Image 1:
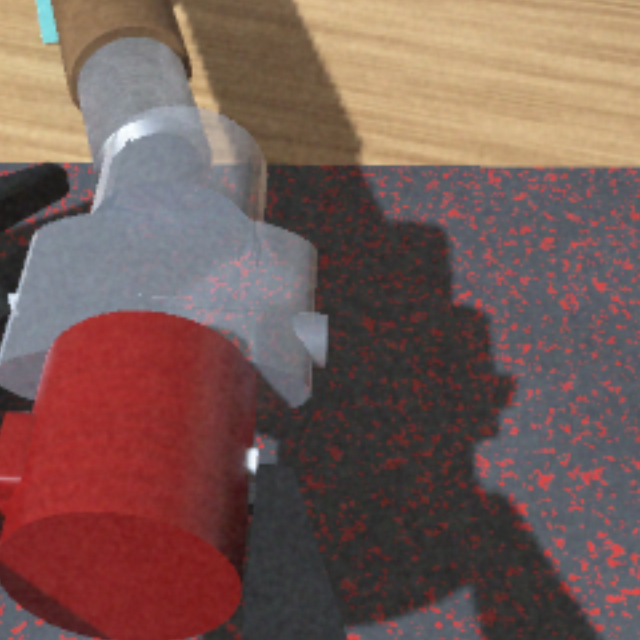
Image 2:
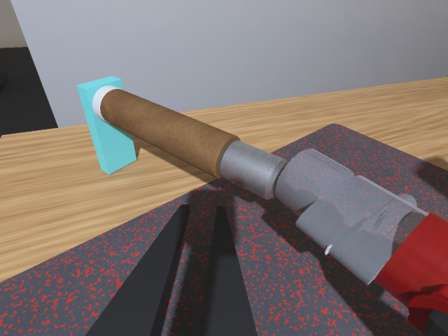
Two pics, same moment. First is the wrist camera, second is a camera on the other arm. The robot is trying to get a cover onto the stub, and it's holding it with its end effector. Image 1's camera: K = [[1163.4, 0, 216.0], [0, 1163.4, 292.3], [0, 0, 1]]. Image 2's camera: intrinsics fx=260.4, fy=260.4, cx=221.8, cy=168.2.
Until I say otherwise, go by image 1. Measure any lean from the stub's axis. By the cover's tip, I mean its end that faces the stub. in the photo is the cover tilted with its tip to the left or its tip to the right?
right

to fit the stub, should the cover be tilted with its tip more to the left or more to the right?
left
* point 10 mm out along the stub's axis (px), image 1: (165, 208)
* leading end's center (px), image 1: (185, 171)
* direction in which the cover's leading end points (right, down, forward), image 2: [-0.59, -0.51, 0.62]
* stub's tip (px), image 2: (279, 181)

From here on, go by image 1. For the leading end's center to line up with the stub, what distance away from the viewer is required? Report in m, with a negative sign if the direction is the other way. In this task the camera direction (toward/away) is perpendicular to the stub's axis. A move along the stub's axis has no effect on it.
0.0033

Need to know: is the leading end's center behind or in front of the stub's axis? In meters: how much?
in front, 0.0033 m

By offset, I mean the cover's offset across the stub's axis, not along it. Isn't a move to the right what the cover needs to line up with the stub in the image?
No

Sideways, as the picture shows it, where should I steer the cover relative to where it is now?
Further left
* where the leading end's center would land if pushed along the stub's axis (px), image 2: (285, 170)
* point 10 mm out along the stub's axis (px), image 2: (299, 190)
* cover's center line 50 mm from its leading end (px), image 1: (149, 390)
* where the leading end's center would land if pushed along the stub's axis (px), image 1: (179, 151)
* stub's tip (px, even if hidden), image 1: (155, 172)
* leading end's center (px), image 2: (296, 175)

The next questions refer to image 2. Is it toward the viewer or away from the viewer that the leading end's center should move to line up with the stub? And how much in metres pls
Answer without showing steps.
toward, 0.0010 m

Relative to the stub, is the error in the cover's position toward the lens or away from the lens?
Away from the lens
